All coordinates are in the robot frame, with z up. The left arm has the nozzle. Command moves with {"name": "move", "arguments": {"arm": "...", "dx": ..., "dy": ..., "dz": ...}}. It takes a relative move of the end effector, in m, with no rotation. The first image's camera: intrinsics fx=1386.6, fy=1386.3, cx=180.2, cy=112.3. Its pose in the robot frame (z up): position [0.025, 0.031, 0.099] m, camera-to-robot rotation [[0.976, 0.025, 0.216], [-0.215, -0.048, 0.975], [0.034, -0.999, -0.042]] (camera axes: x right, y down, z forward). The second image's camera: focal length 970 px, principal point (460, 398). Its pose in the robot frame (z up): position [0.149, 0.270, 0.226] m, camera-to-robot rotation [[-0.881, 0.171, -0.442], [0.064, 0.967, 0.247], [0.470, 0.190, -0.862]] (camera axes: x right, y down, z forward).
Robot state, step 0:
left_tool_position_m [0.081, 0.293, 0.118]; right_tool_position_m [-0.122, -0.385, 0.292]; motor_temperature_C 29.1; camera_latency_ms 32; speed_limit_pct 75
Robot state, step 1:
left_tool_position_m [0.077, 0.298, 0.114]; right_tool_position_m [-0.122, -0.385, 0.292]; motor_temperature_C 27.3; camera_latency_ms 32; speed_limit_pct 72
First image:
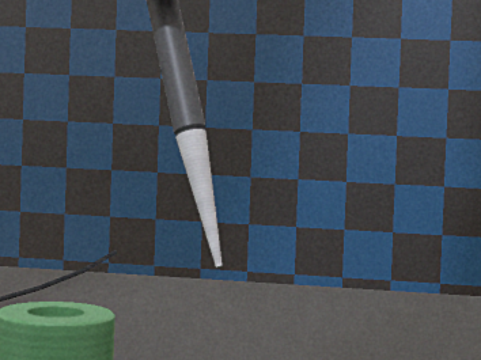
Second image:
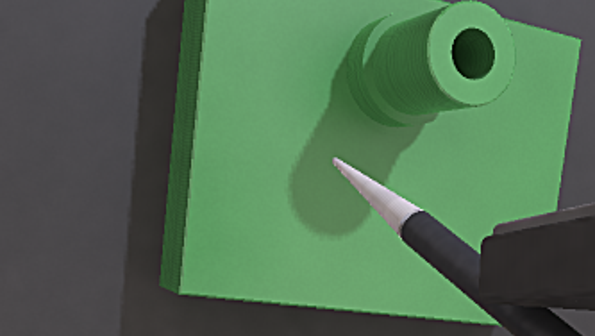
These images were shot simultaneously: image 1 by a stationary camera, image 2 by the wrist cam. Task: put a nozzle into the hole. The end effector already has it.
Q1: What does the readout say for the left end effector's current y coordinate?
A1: 0.298
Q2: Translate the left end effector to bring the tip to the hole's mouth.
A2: {"name": "move", "arguments": {"arm": "left", "dx": -0.031, "dy": -0.018, "dz": -0.005}}
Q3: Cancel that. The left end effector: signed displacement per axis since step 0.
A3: [-0.004, 0.005, -0.004]
